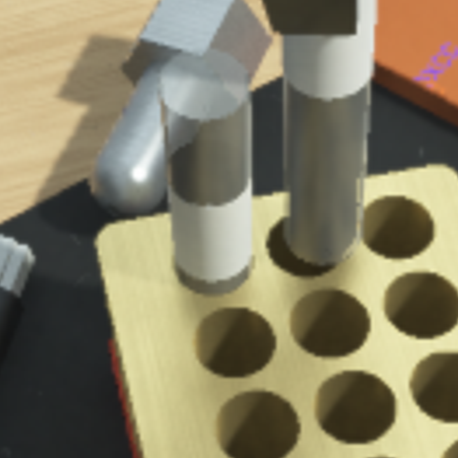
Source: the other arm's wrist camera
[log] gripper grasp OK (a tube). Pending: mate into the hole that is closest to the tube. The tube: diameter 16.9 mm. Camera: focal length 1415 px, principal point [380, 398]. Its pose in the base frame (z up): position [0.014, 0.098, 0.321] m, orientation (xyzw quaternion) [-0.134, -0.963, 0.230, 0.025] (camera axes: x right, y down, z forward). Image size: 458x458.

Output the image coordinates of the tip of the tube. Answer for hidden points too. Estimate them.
[323, 236]

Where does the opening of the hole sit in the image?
[305, 244]

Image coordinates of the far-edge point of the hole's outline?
[308, 211]

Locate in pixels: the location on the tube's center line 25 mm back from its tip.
[325, 163]

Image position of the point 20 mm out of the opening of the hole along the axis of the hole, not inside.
[308, 190]

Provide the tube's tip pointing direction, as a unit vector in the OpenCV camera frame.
[-0.05, 0.51, 0.86]

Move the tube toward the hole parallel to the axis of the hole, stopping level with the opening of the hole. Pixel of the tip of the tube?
[322, 245]

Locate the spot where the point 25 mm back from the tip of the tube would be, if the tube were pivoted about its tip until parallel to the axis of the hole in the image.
[328, 167]

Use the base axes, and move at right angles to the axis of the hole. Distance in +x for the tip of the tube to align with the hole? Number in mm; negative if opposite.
4

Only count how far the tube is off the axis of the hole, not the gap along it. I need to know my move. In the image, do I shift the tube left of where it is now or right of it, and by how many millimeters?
Left of it, 4 mm

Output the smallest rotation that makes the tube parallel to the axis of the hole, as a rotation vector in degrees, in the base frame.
[-3, -1, 0]

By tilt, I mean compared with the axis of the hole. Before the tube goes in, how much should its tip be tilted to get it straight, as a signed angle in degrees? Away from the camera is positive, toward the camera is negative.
+2°

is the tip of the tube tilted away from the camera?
no

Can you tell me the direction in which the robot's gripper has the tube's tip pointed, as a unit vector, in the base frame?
[0.08, 0.05, -1.00]

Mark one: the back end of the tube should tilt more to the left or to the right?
right
